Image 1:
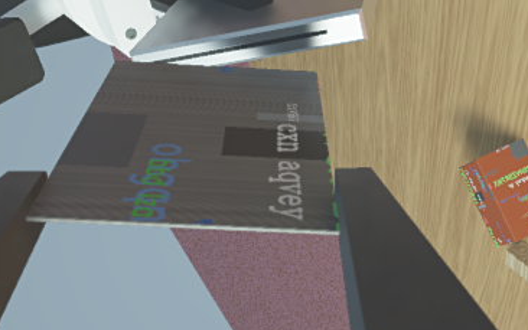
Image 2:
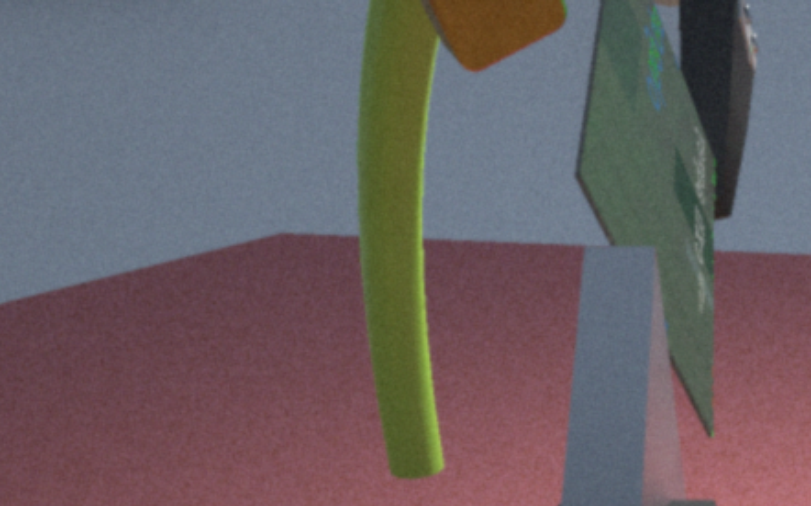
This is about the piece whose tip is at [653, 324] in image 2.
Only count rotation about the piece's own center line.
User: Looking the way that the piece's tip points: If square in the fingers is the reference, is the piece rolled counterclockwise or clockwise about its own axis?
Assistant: clockwise
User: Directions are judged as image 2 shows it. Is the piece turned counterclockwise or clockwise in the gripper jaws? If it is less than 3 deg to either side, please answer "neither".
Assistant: counterclockwise
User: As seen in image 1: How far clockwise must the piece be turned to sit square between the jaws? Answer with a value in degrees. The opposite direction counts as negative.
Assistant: -4
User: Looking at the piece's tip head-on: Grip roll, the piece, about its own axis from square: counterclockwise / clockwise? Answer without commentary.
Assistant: counterclockwise
